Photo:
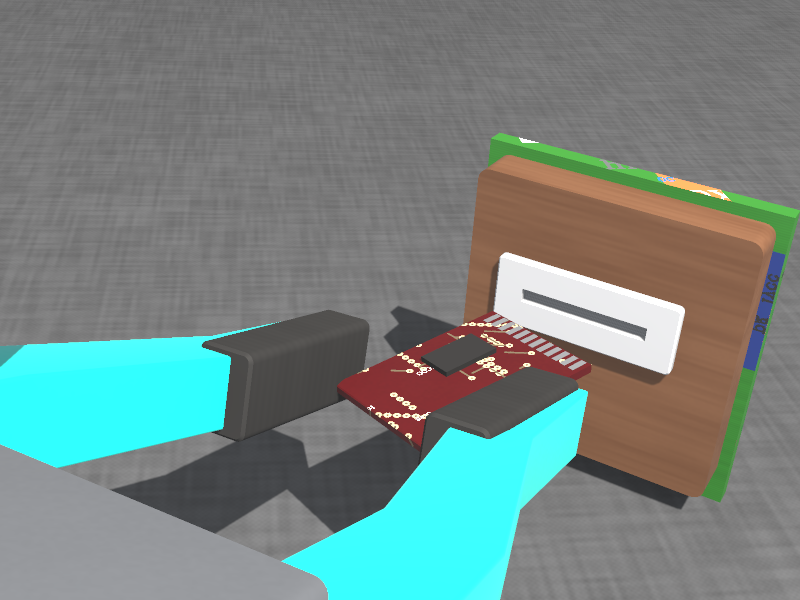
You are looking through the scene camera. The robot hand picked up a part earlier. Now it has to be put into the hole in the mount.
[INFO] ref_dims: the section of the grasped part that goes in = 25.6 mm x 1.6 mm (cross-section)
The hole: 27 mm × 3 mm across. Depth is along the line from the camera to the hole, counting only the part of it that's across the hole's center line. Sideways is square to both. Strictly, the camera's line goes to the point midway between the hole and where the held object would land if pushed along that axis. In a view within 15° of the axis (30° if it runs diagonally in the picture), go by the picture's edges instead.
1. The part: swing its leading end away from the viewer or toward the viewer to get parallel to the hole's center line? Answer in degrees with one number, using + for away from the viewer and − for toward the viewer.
14
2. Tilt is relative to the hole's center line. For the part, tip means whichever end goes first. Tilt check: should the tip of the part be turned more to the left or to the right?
left
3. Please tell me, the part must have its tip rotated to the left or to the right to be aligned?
To the left.
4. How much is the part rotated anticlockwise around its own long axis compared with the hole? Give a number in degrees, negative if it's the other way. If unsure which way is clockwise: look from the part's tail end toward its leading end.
4
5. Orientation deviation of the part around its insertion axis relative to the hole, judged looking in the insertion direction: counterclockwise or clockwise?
counterclockwise
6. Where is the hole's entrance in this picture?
(582, 314)
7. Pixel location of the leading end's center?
(540, 339)
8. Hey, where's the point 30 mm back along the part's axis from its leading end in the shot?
(416, 401)
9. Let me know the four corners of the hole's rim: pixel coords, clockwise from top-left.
(522, 288), (647, 328), (644, 341), (520, 301)
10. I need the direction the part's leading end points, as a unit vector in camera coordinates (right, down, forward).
[0.78, -0.33, 0.53]
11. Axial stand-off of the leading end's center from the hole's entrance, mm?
20.5 mm
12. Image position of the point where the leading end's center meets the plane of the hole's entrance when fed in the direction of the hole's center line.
(582, 295)
